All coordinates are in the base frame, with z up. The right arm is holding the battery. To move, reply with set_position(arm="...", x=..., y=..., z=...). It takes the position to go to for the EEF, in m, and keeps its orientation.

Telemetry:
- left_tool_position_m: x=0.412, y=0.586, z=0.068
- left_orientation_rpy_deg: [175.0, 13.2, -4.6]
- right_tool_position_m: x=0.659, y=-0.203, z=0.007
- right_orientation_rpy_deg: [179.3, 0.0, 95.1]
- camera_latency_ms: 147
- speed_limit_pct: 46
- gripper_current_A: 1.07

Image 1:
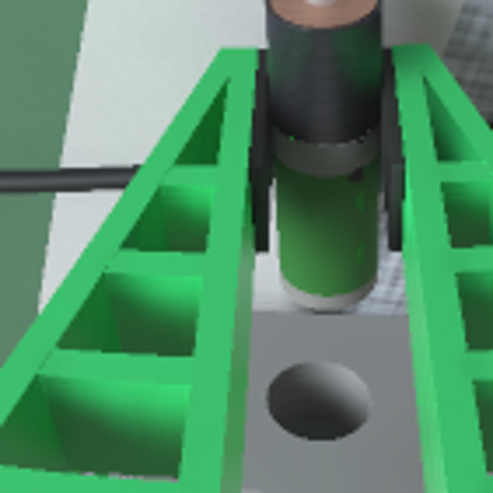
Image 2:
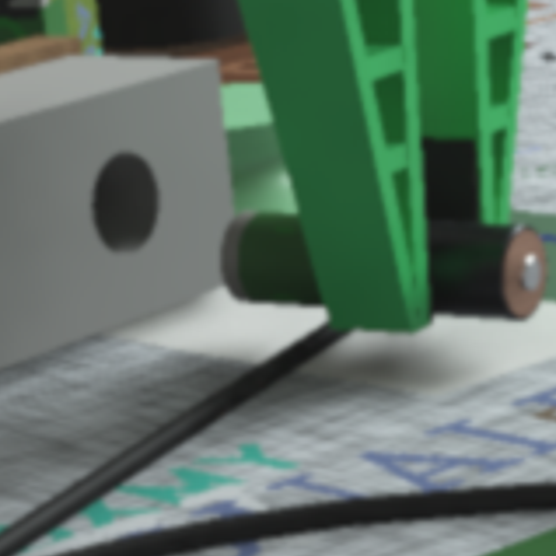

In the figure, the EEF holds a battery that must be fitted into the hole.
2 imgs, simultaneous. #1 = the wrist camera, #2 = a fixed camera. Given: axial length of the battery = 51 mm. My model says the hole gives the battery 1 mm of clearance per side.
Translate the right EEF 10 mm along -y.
set_position(arm="right", x=0.659, y=-0.213, z=0.007)
